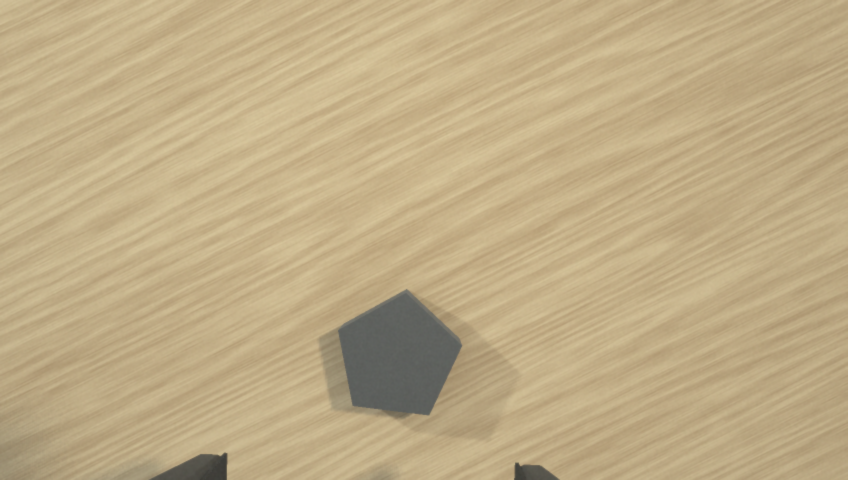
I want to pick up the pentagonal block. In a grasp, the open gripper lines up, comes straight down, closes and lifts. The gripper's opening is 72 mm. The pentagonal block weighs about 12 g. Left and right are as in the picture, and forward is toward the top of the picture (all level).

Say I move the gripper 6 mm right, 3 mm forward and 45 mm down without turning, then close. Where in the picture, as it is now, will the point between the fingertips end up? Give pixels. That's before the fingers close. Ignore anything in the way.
[400, 405]

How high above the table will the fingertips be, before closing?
7 mm

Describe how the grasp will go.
It's held firmly, and lifts cleanly.
